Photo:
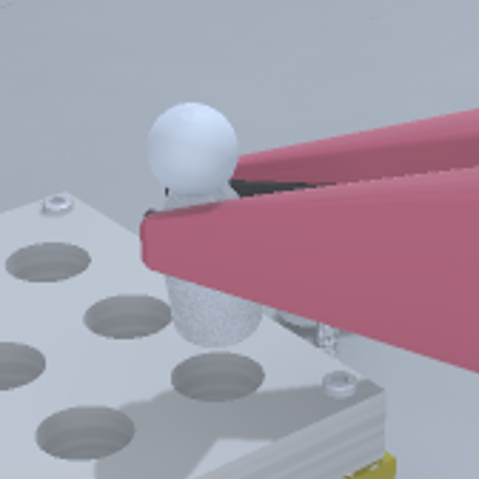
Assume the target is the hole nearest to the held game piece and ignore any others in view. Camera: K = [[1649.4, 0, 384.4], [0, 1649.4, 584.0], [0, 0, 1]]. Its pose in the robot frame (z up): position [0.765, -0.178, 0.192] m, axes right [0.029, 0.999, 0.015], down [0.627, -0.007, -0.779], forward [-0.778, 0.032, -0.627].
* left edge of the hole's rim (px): (170, 378)
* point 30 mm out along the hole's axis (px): (208, 213)
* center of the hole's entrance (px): (217, 376)
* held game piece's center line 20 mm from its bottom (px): (204, 227)

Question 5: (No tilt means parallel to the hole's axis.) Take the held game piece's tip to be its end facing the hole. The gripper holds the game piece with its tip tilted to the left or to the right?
The tip is tilted to the right.
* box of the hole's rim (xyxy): [170, 352, 264, 401]

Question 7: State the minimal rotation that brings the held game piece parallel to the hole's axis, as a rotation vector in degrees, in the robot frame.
[-2, -18, 0]
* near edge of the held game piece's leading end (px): (220, 347)
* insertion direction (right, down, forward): [-0.01, 0.78, 0.63]
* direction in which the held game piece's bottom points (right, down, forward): [0.02, 0.54, 0.84]
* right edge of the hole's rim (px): (264, 374)
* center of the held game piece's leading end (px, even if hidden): (217, 315)

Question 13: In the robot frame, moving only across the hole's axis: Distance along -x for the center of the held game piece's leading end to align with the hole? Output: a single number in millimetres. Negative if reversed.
2.2
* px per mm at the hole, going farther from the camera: 3.1

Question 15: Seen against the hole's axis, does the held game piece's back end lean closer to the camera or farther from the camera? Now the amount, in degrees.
18° closer

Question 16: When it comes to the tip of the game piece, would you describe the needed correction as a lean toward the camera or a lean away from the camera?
Toward

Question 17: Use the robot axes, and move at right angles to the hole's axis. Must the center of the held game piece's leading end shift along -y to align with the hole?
yes
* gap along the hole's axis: 12.9 mm
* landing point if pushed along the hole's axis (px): (221, 383)

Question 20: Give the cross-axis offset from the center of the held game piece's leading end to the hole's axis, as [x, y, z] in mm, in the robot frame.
[-2.2, -0.8, 0.0]
